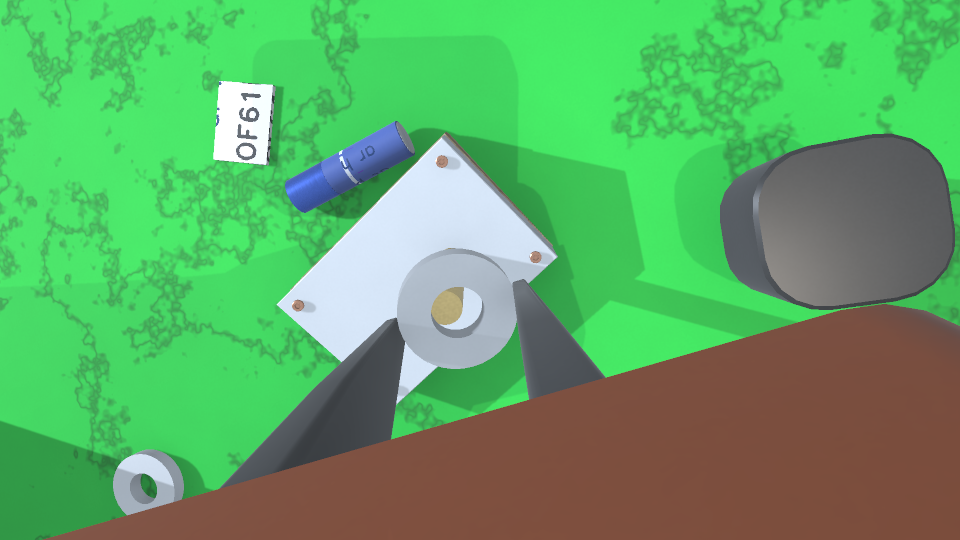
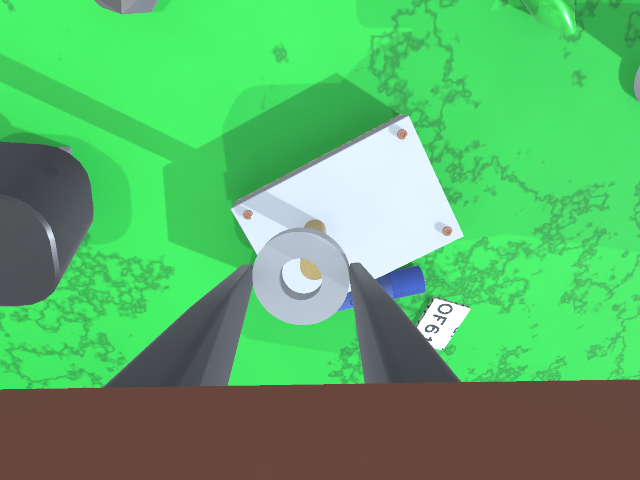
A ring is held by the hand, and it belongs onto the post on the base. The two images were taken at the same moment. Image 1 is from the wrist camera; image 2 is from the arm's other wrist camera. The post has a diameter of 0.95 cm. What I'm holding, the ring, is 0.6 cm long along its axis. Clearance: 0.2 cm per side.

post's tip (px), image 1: [444, 308]
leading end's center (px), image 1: [456, 305]
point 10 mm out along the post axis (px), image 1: [442, 321]
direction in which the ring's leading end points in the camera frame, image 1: [-0.12, -0.25, 0.96]
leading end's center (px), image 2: [302, 273]
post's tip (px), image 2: [314, 266]
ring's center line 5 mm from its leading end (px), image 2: [300, 278]
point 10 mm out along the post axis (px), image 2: [314, 276]
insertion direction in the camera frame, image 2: [-0.01, -0.26, 0.97]
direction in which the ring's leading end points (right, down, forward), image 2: [0.10, -0.24, 0.97]
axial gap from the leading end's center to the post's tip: 3.8 mm
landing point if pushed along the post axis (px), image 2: [303, 269]
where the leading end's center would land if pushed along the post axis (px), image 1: [456, 300]
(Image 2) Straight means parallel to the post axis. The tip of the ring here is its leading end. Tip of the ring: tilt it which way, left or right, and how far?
6° to the left
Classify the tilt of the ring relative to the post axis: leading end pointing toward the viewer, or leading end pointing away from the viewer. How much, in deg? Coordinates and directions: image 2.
away, 1°
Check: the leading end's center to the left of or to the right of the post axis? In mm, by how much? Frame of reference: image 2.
left, 3.6 mm
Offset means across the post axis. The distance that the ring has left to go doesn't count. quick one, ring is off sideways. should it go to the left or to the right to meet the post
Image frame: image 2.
to the right
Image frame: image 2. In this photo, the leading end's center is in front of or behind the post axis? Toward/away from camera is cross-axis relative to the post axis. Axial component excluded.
behind
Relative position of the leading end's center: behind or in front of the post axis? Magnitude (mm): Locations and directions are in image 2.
behind, 1.3 mm
